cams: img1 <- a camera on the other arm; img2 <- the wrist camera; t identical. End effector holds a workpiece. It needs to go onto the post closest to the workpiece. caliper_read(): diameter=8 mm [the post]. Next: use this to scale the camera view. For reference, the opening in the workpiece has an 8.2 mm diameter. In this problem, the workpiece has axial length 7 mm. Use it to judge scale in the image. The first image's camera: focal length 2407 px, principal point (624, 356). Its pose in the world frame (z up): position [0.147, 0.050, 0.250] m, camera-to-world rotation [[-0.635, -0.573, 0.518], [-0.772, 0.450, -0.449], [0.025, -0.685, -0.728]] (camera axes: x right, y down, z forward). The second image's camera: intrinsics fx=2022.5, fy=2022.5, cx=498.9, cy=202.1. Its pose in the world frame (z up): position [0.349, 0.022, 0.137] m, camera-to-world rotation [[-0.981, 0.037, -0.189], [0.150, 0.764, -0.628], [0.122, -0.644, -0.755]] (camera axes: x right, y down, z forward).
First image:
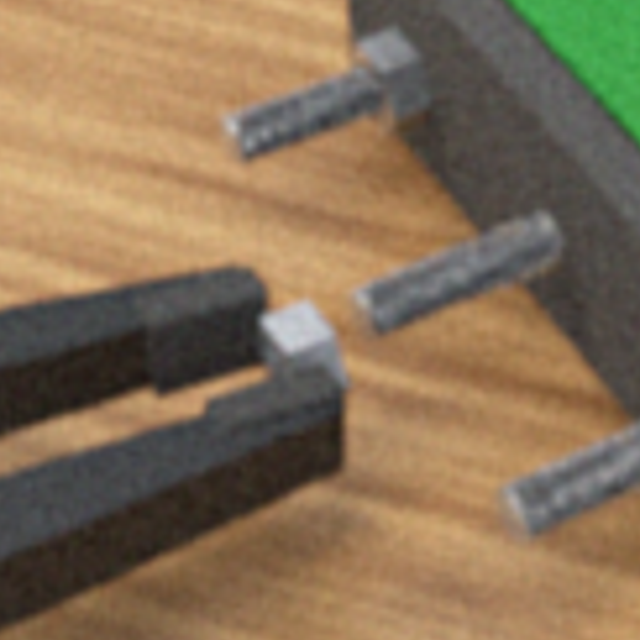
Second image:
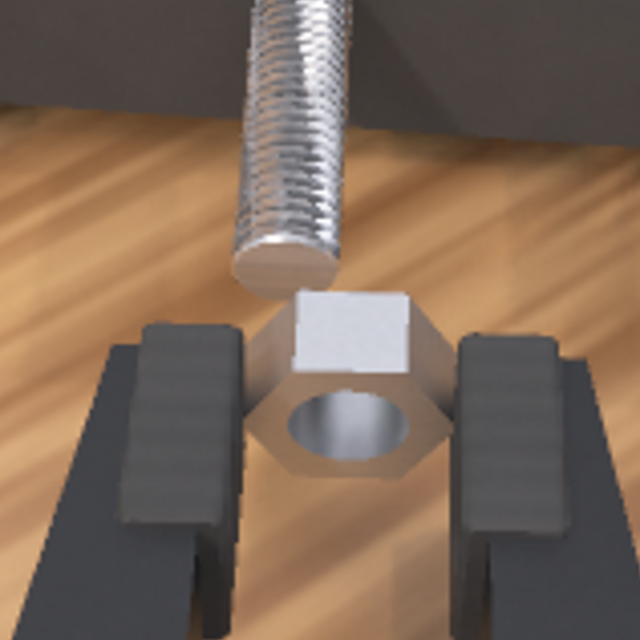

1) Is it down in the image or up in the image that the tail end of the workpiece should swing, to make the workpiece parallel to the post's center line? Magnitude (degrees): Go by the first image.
0°
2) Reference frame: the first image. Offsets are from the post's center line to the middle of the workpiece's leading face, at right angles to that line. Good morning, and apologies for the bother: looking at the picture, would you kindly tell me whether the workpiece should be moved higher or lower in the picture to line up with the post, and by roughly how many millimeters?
Higher, by 2.8 mm
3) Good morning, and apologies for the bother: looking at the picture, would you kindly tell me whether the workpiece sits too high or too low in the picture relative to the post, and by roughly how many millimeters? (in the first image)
Too low, by 2.8 mm
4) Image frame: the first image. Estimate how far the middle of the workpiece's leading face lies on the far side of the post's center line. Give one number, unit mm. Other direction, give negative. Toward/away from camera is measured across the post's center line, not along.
-4.4
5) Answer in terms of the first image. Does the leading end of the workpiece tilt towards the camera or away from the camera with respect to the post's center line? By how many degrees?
0°
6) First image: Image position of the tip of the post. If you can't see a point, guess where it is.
(360, 316)
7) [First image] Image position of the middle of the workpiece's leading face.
(326, 352)
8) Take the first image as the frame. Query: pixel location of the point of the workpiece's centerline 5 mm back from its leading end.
(291, 367)
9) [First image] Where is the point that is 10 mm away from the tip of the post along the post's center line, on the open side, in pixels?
(291, 343)
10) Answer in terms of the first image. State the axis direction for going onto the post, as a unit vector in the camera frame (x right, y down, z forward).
[0.85, -0.37, 0.38]
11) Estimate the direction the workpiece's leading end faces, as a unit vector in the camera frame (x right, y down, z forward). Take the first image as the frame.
[0.85, -0.37, 0.38]
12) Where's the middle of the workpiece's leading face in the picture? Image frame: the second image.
(351, 345)
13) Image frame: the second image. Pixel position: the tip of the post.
(285, 271)
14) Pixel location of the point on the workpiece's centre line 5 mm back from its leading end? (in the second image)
(349, 404)
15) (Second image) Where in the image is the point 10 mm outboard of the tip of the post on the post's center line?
(277, 384)
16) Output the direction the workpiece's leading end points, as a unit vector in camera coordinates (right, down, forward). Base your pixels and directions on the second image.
[-0.02, -0.76, 0.65]
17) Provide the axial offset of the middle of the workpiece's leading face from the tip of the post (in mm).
7.3 mm
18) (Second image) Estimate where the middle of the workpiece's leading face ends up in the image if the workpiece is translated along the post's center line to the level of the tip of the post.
(354, 263)
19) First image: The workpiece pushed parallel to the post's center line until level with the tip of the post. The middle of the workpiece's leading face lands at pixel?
(377, 331)
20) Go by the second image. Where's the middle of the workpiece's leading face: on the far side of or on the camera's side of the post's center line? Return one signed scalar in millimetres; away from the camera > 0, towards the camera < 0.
-1.3
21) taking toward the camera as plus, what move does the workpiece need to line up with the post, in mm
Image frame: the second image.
-1.3 mm
